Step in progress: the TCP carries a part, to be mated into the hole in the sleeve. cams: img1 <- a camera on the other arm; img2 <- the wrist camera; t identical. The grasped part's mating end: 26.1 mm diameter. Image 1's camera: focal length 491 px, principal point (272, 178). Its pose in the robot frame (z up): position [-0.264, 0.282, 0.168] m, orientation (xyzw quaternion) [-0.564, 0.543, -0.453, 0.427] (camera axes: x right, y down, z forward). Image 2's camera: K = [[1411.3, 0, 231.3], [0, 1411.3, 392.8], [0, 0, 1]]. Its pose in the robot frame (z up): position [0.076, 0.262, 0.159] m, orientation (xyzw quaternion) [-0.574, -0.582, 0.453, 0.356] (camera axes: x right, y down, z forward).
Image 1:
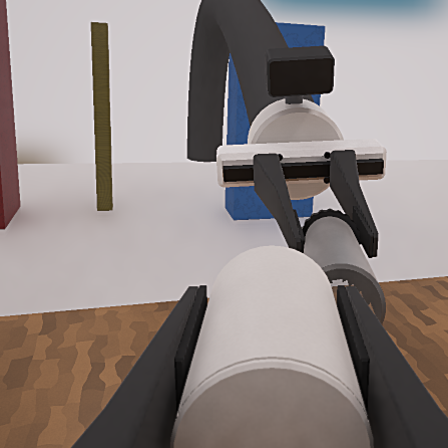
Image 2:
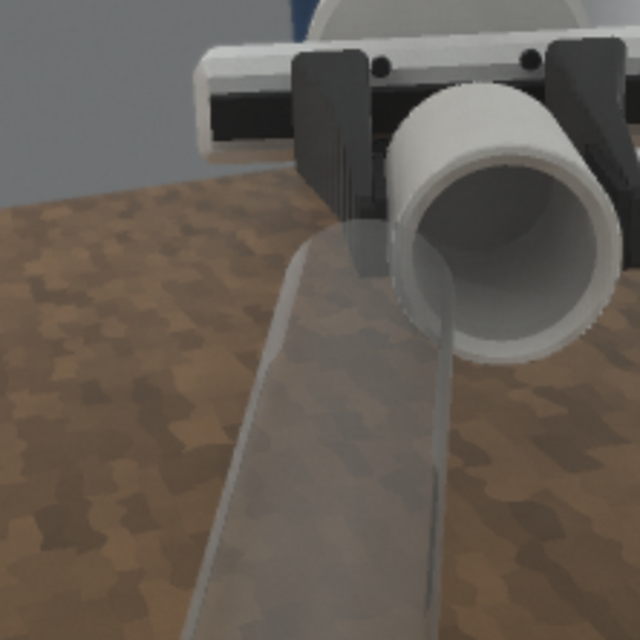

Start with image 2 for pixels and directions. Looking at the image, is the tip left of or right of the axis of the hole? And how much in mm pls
left, 21.0 mm
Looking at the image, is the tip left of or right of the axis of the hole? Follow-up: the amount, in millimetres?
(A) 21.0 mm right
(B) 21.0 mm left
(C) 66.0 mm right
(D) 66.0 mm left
B
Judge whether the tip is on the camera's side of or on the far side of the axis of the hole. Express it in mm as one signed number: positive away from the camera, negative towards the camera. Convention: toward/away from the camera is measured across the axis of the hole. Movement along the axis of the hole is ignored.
0.4
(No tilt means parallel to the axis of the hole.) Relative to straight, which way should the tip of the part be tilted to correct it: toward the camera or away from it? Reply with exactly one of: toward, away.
away
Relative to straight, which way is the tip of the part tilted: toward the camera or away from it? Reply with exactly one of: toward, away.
toward
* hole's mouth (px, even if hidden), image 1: (272, 303)
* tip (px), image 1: (341, 307)
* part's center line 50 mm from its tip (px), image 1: (334, 268)
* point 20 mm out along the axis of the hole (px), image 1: (272, 275)
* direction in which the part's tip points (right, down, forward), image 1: [-0.09, 0.05, -1.00]
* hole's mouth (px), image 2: (505, 258)
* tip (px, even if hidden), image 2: (368, 295)
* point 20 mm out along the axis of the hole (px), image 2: (518, 298)
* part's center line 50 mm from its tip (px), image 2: (337, 480)
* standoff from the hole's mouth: 4.9 mm
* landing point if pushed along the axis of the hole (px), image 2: (368, 286)
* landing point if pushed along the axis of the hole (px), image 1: (344, 315)
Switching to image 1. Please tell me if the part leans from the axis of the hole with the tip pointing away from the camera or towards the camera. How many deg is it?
towards, 10°
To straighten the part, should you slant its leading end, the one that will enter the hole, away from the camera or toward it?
away
